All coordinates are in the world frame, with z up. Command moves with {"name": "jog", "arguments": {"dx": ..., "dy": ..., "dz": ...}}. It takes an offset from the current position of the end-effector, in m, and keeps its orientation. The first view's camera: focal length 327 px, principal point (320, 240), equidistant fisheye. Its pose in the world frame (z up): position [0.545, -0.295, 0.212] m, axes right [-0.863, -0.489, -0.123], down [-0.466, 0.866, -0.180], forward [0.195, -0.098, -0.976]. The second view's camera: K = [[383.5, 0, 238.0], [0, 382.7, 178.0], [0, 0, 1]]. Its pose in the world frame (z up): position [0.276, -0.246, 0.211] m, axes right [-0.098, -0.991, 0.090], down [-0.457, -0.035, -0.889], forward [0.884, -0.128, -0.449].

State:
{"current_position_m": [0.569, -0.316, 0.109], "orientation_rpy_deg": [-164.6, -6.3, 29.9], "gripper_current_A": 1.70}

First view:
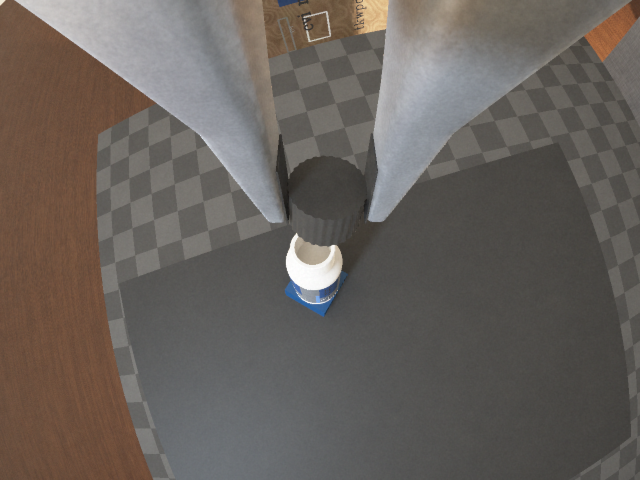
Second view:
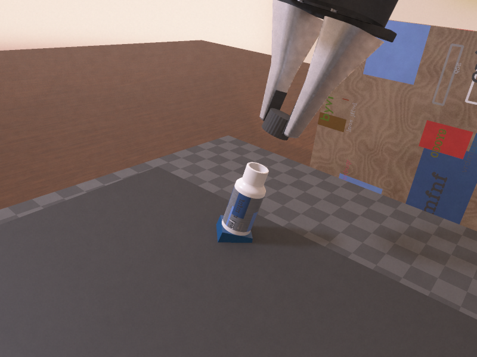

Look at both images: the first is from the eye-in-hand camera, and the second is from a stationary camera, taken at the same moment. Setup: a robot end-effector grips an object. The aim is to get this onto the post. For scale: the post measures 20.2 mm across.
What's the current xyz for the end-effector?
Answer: [0.569, -0.316, 0.109]
